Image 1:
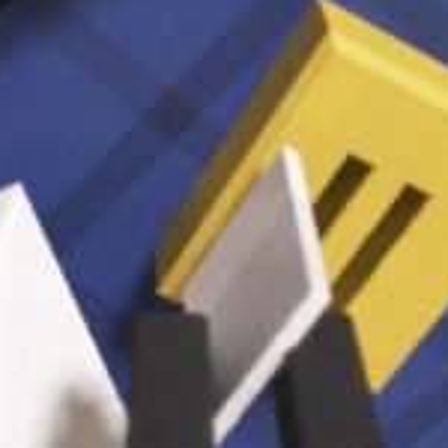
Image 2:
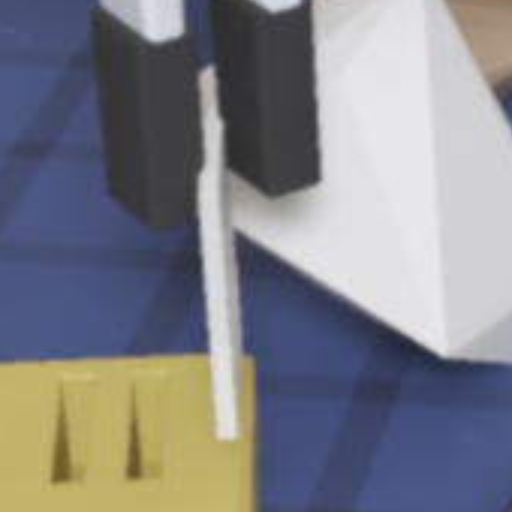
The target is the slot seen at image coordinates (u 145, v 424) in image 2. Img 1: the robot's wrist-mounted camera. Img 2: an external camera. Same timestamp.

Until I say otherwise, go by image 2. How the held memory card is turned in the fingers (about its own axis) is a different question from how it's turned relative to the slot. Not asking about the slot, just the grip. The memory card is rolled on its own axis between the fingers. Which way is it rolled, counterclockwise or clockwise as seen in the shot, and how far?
Clockwise, 30°

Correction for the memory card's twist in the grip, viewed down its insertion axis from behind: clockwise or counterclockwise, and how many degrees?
Counterclockwise 30°

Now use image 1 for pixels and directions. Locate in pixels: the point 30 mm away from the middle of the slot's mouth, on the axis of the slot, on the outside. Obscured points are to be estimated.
(338, 380)

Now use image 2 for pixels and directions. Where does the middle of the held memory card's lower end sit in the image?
(230, 389)

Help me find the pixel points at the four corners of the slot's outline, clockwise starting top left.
(133, 373), (165, 372), (159, 477), (125, 479)

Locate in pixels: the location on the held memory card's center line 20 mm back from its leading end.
(219, 241)

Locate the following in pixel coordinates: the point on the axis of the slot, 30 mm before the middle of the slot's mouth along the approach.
(124, 201)

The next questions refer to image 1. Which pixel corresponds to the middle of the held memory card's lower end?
(238, 222)

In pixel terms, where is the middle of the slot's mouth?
(307, 237)

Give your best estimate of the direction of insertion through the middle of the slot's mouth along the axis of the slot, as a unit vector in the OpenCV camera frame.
[-0.01, -0.47, 0.88]

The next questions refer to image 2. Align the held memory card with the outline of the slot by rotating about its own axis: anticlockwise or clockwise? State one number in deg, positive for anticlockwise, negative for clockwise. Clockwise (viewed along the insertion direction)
+1

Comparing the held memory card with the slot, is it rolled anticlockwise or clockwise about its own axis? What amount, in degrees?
1 deg clockwise

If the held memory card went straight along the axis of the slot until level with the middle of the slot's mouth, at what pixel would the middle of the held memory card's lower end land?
(232, 417)

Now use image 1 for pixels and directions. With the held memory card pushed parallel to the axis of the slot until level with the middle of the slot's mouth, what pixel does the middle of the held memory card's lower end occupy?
(237, 207)

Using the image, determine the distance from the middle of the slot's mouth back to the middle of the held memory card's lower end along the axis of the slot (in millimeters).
4.0

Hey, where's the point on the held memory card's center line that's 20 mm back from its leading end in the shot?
(248, 312)

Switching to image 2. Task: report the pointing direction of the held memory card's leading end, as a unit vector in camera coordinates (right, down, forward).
[0.00, 0.83, 0.55]

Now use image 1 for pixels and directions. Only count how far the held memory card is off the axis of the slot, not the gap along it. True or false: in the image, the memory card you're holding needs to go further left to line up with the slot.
False

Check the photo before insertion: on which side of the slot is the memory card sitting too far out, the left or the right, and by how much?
The left, 8.5 mm
